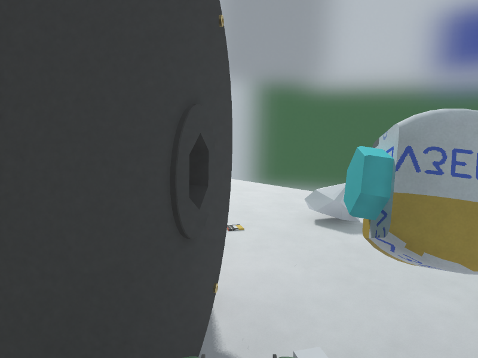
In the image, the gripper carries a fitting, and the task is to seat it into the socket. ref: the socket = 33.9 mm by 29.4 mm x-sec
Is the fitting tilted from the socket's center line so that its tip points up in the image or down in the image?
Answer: up
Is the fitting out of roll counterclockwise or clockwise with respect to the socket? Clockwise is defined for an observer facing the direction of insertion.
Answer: clockwise
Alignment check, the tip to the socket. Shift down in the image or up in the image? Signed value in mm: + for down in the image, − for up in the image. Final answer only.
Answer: 0
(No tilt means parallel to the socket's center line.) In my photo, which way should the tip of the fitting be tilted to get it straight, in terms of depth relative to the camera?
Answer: Away from the camera
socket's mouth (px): (199, 172)
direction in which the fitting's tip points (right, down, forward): [-0.98, -0.16, 0.10]
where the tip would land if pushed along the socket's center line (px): (199, 172)
